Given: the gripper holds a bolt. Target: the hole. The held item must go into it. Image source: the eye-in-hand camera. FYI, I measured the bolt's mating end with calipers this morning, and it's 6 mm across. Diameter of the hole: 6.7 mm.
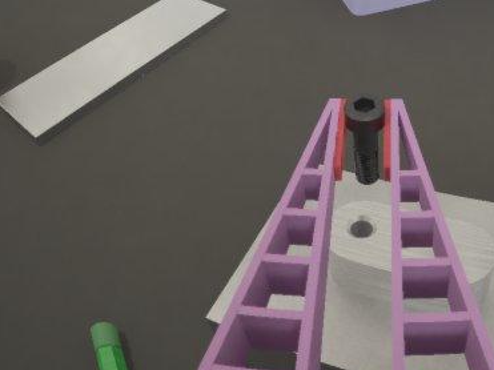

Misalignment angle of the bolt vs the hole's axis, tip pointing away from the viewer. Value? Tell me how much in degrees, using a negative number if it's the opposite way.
1
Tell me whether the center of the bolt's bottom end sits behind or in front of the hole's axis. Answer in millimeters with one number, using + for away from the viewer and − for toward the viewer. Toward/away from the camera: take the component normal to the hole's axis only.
-7.1
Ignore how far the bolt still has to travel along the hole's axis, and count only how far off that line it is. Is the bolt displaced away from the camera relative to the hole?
No
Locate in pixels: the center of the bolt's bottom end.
(367, 176)
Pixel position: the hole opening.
(361, 226)
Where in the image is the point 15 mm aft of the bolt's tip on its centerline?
(365, 135)
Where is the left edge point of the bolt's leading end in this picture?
(355, 177)
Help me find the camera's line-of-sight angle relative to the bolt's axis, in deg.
41
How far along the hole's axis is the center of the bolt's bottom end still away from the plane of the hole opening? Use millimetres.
30.4 mm
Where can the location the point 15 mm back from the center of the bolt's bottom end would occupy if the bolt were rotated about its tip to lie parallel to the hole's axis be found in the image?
(365, 134)
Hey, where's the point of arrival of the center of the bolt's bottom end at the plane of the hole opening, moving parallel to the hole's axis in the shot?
(370, 245)
